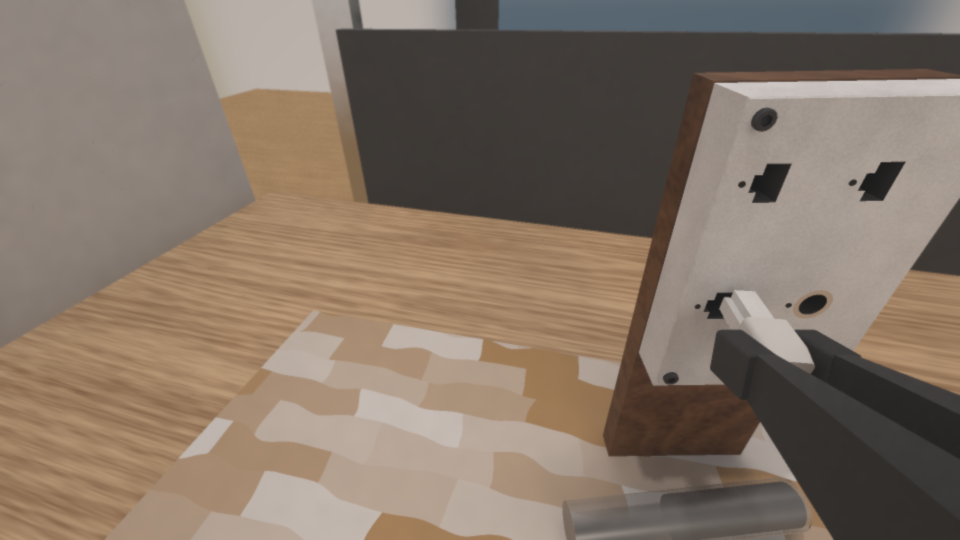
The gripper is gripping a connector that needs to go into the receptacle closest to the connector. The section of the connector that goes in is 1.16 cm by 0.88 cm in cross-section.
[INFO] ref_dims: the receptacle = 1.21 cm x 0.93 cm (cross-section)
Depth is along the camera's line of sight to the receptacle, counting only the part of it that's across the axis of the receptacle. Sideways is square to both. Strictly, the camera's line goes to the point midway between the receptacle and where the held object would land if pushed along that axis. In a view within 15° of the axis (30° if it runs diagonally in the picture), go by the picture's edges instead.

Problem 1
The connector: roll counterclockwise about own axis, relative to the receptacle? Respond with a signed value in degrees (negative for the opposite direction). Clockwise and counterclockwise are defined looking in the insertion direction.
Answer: -0.8
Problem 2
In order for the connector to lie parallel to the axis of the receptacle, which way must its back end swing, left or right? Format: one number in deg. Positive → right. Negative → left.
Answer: 4.7
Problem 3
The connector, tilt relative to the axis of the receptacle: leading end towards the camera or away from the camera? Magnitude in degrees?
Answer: Away, 5.0 degrees
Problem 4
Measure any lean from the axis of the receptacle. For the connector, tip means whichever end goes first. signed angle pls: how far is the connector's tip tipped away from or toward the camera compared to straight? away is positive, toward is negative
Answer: +5.0°
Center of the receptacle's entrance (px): (721, 305)
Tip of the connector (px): (738, 303)
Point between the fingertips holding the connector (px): (762, 350)
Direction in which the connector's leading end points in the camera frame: [0.11, -0.55, 0.82]
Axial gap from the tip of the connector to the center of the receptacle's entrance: 2 mm
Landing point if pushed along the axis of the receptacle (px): (734, 299)
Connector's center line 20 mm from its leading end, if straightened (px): (772, 346)
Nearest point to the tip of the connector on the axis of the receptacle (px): (725, 310)
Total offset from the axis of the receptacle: 5 mm
